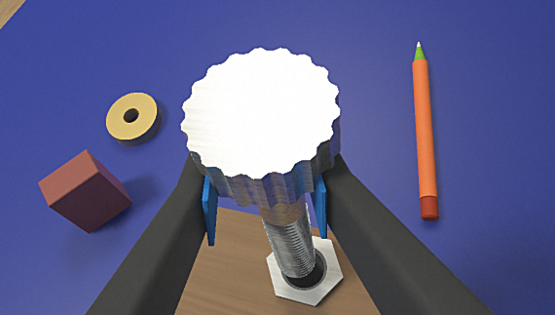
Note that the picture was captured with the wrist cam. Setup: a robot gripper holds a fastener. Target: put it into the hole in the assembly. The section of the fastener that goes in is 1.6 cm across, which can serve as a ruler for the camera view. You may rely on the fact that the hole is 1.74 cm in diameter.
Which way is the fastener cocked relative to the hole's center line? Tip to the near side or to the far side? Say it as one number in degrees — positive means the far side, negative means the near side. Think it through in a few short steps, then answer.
If it were straight, the fastener would be seen about 18° from end-on
It's seen about 21° from end-on
Its rear end leans 21 - 18 = 3° to the far side, so its tip points to the near side
Final answer: -3
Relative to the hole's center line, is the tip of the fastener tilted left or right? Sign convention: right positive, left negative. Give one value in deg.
-4
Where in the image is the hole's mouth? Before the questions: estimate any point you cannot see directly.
(303, 267)
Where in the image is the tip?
(296, 260)
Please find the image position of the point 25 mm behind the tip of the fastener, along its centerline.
(290, 236)
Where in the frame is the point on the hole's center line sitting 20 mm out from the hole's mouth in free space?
(297, 253)
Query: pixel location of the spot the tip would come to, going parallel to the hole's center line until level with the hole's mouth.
(300, 268)
